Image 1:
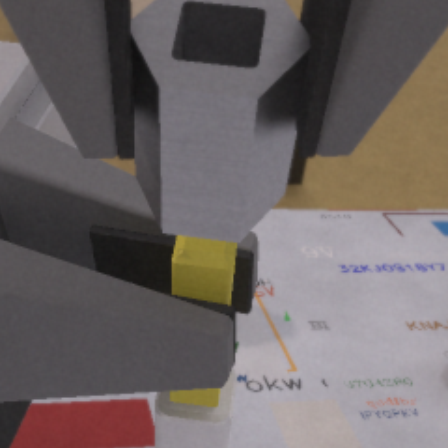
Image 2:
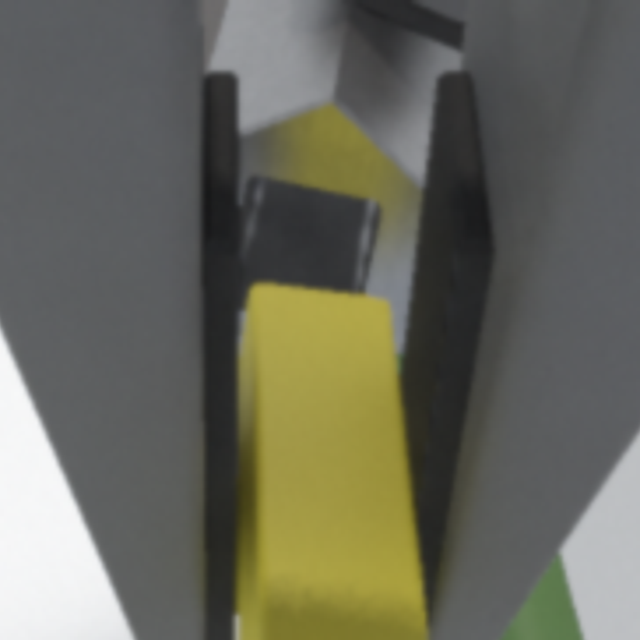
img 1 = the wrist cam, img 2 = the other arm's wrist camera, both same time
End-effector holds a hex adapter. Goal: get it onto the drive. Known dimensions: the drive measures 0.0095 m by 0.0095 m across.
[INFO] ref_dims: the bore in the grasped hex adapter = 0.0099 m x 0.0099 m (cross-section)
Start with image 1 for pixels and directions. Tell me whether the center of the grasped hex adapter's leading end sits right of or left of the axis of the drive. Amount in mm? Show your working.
Leading end at [209, 186], drive at [206, 237]
Gap along the axis ≈ 10.1 mm
Pushed straight on, it lands at [206, 237]
Its miss has a component of 0.0 px right
Scale that way ≈ 6.44 px/mm
Offset = 0.0 / 6.44 = 0.0 mm
Answer: 0.0 mm
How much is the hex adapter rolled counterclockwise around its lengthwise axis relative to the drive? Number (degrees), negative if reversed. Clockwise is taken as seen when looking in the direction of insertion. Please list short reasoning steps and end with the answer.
Across its leading end, its midline runs from [140, 178] to [279, 195]
Matched to the drive, that would run from [140, 178] to [279, 195]
So it's rolled about 0°
Answer: 0
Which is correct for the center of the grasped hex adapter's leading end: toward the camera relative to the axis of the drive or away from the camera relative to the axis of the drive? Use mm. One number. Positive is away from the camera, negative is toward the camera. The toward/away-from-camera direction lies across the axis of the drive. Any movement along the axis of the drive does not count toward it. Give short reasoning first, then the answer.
Image 1: leading end at [209, 186], drive at [206, 237]
Image 2: leading end at [303, 256], drive at [308, 342]
Let g be the gap along the axis, d the offset away from image 1's camera, and s the offset to the right in image 1
s ≈ 0.0 mm
In image 1 it looks 7.2 mm out along the axis: 0.71 g + 0.7 d = 7.2
In image 2 it looks 0.0 mm across the axis (right is positive): -0.95 d - 0.32 s = 0.0
Solving: g = 10.1 mm, d = 0.0 mm
Answer: 0.0
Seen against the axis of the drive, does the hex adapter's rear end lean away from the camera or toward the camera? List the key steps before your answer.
If it were straight, the hex adapter would be seen about 49° from end-on
It's seen about 40° from end-on
Its rear end leans 49 - 40 = 9° toward the camera, so its leading end points away from the camera
Answer: Toward
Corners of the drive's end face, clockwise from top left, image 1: [185, 216], [234, 222], [228, 258], [177, 252]
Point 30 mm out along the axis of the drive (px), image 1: [217, 62]
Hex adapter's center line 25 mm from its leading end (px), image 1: [218, 44]
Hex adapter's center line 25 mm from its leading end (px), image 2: [336, 88]
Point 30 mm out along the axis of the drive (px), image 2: [293, 109]
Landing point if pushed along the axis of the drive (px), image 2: [308, 342]
